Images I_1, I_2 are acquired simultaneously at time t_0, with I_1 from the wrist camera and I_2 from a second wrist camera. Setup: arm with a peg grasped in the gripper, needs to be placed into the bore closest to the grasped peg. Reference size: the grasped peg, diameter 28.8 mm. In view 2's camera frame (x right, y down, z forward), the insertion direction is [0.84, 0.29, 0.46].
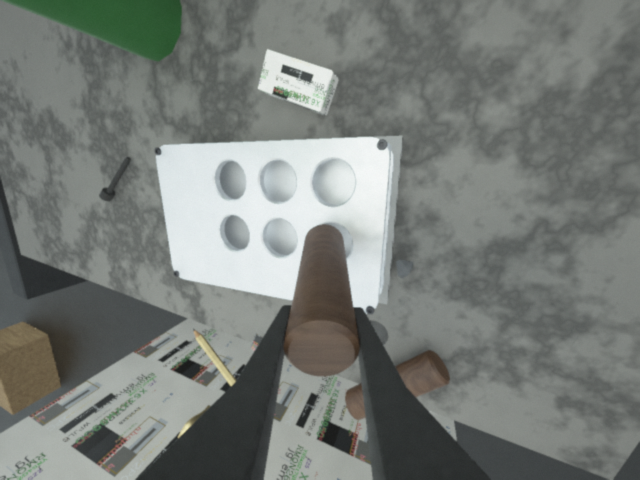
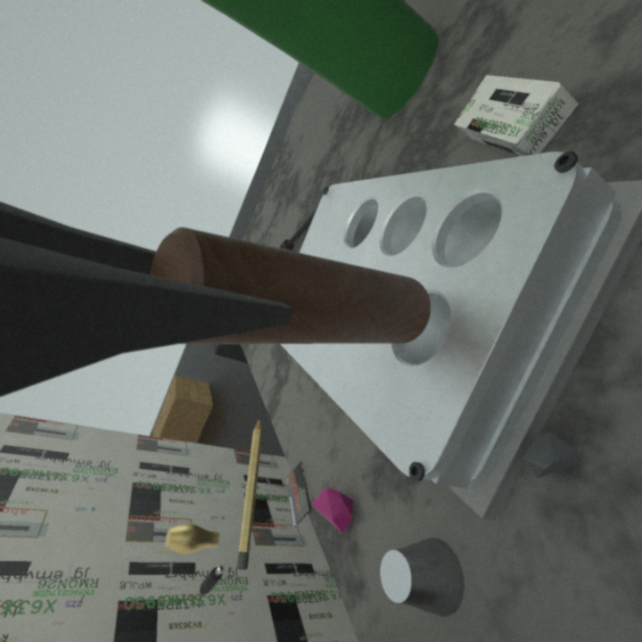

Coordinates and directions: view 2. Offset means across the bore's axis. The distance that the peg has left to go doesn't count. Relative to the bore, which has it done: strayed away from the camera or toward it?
away
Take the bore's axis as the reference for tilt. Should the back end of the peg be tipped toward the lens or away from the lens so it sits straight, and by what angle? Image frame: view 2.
Away from the lens, 19.4°
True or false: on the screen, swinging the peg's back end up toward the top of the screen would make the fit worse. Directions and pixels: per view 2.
False
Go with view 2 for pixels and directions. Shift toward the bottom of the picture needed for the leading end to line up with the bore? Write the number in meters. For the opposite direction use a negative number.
0.004
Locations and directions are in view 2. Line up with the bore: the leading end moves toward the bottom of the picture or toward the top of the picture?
down
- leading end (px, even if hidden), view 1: [324, 241]
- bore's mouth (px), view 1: [330, 243]
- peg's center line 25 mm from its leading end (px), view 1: [323, 257]
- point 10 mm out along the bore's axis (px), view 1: [326, 247]
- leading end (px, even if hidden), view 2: [403, 310]
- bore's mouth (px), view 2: [418, 327]
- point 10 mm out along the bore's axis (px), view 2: [401, 320]
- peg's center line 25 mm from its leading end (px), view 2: [366, 306]
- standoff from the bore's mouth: 0.010 m
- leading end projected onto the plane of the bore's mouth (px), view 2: [419, 317]
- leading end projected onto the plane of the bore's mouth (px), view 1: [328, 238]
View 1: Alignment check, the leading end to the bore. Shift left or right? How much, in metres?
0.002 m right
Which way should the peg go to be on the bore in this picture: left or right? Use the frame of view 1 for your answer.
right
